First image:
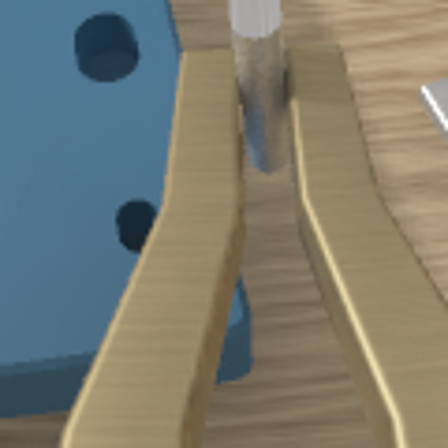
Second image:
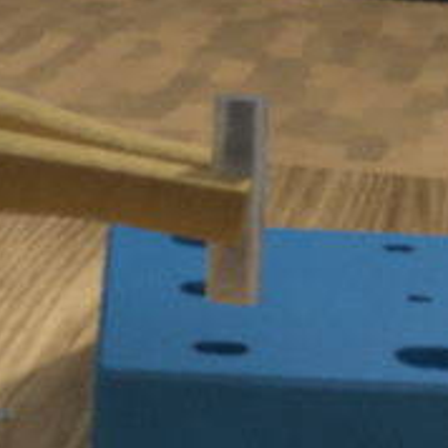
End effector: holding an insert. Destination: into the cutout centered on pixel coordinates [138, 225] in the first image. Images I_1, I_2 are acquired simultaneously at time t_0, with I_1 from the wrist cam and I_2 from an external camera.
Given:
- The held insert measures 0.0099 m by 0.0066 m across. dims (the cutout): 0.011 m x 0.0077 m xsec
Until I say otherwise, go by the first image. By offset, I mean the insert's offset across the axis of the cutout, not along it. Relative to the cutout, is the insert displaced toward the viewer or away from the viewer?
Away from the viewer
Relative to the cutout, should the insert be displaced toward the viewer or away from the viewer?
Toward the viewer
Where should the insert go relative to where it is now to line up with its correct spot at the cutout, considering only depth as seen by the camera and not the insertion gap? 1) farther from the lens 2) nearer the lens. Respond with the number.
2
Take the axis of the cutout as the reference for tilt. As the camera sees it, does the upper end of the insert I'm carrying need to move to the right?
Yes
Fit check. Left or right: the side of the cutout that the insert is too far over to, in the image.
Right
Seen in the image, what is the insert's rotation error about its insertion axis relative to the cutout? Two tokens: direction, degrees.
clockwise 12
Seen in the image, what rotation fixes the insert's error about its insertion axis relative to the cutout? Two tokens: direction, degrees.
anticlockwise 12
